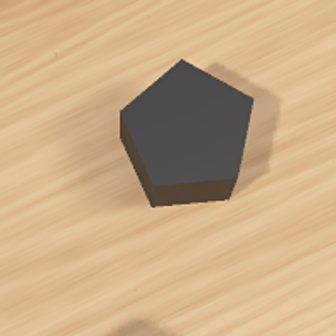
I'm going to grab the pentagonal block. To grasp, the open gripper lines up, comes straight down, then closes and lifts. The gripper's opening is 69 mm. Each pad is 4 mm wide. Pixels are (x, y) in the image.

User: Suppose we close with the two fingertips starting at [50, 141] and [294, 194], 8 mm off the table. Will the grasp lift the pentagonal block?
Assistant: Yes
